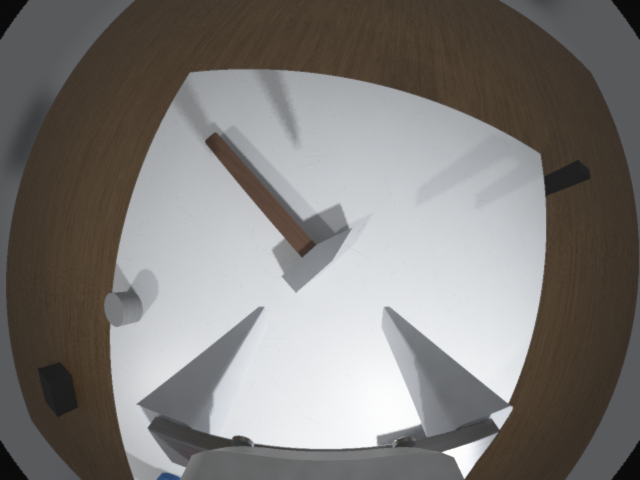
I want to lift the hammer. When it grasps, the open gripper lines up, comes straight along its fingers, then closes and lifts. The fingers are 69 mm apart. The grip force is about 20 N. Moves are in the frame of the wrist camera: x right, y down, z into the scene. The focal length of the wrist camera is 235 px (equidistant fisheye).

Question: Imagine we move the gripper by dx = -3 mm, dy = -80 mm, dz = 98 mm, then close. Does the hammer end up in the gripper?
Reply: No

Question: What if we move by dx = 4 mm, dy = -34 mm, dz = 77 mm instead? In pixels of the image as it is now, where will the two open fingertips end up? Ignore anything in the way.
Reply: (288, 253) and (365, 253)

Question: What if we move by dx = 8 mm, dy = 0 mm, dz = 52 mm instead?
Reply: (290, 296) and (375, 296)

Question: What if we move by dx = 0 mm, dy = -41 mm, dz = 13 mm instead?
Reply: (269, 247) and (378, 247)

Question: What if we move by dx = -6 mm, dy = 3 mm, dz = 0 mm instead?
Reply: (256, 320) and (372, 321)

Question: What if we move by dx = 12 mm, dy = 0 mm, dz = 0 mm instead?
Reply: (286, 317) and (400, 315)

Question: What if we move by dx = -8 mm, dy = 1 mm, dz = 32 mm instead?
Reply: (265, 304) and (360, 305)

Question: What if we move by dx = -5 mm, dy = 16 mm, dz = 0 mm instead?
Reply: (259, 339) and (372, 341)
